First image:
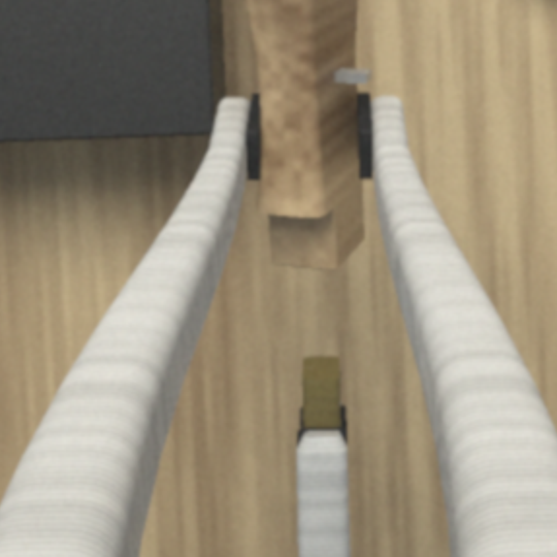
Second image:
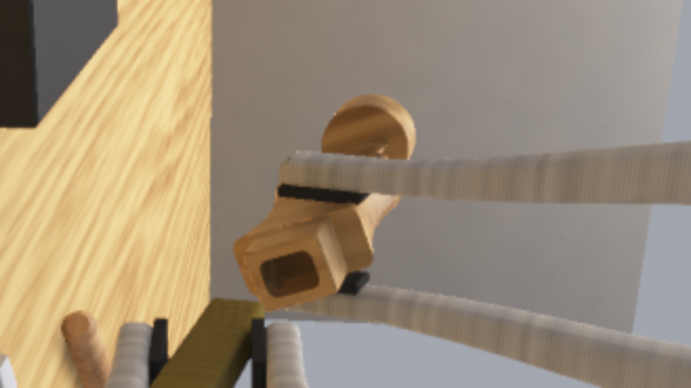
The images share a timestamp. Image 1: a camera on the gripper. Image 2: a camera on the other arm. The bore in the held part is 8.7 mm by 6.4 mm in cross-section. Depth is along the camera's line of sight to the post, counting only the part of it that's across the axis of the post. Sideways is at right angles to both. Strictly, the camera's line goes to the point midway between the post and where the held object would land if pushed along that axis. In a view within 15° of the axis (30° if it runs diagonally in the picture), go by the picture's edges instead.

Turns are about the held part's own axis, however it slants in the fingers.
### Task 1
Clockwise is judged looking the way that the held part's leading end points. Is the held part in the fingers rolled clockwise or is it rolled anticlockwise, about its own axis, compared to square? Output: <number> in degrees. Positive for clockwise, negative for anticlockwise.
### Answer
21
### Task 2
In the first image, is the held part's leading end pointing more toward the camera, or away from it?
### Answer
away
